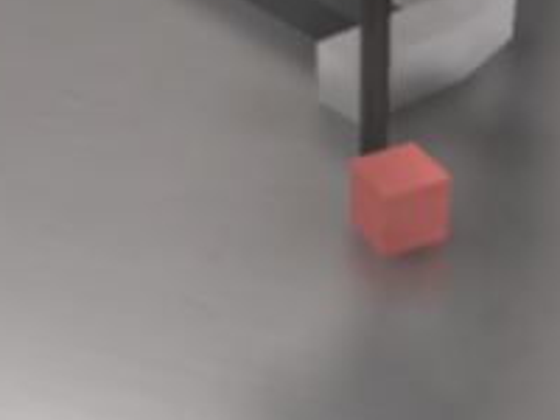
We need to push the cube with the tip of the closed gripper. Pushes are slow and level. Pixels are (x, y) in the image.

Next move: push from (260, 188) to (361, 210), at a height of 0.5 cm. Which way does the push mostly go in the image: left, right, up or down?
right

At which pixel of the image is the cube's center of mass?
(398, 199)

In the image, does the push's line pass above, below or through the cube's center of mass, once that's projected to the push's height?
Through it

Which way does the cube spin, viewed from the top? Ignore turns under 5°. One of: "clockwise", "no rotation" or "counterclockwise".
no rotation
